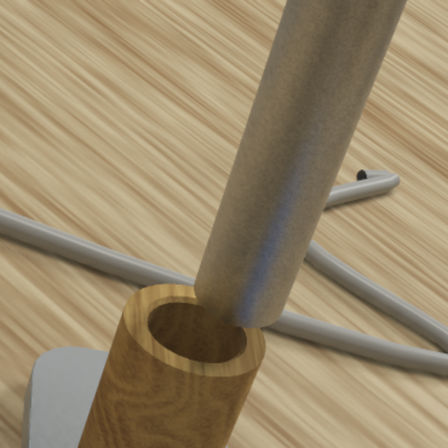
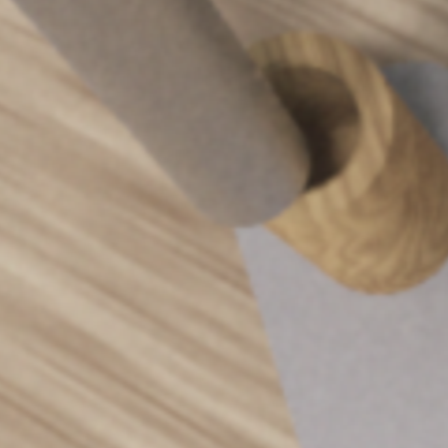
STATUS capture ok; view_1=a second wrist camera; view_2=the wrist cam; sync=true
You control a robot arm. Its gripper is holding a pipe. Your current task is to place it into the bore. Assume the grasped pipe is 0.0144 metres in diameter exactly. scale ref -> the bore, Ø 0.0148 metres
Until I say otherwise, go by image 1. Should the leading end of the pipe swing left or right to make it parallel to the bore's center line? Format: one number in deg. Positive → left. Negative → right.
1
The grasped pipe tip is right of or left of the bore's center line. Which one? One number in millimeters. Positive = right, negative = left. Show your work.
Leading end at [239, 295], bore at [196, 328]
Gap along the axis ≈ 4.8 mm
Pushed straight in, it lands at [229, 319]
Its miss has a component of 27.8 px right
Scale that way ≈ 6.51 px/mm
Offset = 27.8 / 6.51 = 4.3 mm
Final answer: 4.3
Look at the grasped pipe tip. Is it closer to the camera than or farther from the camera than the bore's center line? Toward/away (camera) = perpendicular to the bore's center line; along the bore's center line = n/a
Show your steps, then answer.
Image 1: leading end at [239, 295], bore at [196, 328]
Image 2: leading end at [245, 166], bore at [294, 126]
Let g be the gap along the axis, d the offset away from image 1's camera, and s the offset to the right in image 1
s ≈ 4.3 mm
In image 1 it looks 7.1 mm out along the axis: 0.82 g + 0.57 d - 0.01 s = 7.1
In image 2 it looks 0.7 mm out along the axis: 0.39 g - 0.67 d + 0.63 s = 0.7
Solving: g = 4.7 mm, d = 5.7 mm
Final answer: farther
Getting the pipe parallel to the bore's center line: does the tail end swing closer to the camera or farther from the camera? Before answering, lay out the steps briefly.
Leading end at [239, 295]
50 mm back along its center line: [340, 18]
If it were straight, that would be at [354, 5]
The difference has a component of 14.7 px closer to the camera
At about 2.4 px/mm, that's 14.7 / 2.4 = 6.1 mm
Its tail end leans asin(6.1 / 50) = 7° that way, so its leading end points farther from the camera
Final answer: farther
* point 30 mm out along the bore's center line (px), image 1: [258, 165]
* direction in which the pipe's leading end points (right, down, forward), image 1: [-0.38, 0.69, 0.61]
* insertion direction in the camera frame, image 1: [-0.40, 0.76, 0.51]
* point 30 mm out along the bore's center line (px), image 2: [207, 42]
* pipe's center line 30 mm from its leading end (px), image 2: [156, 51]
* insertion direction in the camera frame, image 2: [0.43, 0.02, 0.90]
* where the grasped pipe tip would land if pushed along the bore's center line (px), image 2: [258, 177]
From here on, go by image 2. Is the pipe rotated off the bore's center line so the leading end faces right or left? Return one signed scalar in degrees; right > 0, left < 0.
-1
